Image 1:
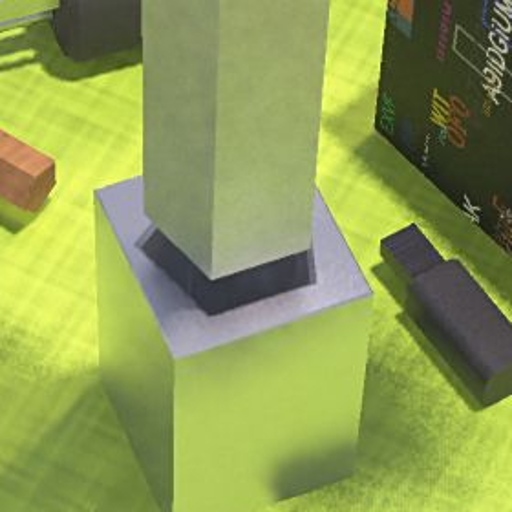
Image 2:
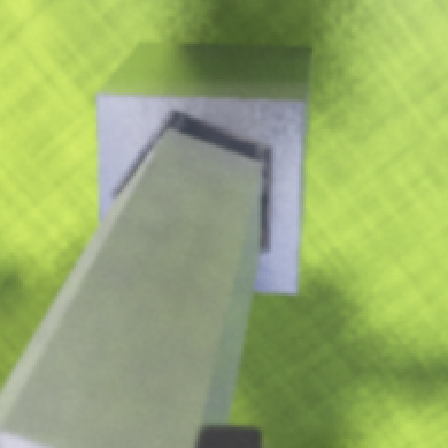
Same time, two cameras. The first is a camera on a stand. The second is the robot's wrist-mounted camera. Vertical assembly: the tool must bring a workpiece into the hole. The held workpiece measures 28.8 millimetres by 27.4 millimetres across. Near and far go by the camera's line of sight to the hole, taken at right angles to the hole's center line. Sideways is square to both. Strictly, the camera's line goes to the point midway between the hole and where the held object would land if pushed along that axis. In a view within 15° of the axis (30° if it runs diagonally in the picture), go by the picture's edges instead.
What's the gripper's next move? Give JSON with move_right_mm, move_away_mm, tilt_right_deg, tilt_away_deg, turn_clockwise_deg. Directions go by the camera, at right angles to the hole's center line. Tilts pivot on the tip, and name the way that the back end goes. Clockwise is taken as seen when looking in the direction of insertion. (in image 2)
{"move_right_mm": 0.2, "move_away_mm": 0.0, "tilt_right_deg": 0, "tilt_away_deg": 0, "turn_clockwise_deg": 0}
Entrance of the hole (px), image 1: [232, 240]
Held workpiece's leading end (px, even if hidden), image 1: [232, 213]
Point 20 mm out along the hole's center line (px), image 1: [234, 168]
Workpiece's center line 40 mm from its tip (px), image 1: [238, 59]
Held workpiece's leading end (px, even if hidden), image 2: [194, 207]
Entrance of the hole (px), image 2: [199, 197]
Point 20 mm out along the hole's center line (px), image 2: [188, 228]
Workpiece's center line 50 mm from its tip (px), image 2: [159, 298]
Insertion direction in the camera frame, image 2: [0.06, -0.45, 0.89]
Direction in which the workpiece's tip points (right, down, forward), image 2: [0.06, -0.44, 0.89]
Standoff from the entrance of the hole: 7.2 mm
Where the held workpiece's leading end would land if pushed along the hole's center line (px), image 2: [198, 197]
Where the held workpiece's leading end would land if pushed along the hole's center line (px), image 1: [231, 239]

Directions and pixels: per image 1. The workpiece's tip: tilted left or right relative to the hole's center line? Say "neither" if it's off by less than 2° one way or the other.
neither
